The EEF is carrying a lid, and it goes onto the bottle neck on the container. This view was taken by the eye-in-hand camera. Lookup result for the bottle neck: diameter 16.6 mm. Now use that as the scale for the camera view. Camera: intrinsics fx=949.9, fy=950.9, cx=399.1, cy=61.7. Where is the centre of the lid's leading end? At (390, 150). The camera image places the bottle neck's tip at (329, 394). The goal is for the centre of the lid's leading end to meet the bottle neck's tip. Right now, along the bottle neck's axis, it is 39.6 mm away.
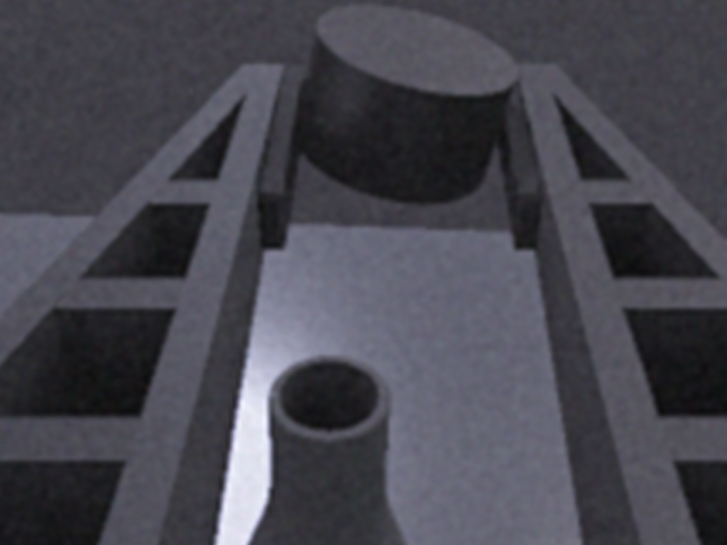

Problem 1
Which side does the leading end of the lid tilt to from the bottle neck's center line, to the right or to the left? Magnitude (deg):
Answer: Left, 11 degrees
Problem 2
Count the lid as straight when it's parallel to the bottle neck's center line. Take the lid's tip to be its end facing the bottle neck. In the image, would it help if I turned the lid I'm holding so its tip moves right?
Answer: Yes
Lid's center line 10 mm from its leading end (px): (410, 73)
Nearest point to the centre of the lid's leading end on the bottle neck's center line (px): (334, 133)
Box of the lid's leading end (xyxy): [293, 104, 484, 206]
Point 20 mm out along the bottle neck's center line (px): (331, 271)
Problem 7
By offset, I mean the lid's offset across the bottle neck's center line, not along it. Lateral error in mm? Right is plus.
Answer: 6.6 mm
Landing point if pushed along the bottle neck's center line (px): (378, 417)
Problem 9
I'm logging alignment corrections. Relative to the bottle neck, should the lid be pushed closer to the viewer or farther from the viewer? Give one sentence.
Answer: It should be pushed farther from the viewer.
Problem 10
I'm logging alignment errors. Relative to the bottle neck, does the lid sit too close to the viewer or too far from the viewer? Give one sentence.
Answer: It sits too close to the viewer.
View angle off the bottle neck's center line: 48 degrees
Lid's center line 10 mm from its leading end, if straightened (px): (393, 71)
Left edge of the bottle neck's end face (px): (267, 393)
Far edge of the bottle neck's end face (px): (332, 353)
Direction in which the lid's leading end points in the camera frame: [-0.23, 0.90, 0.38]
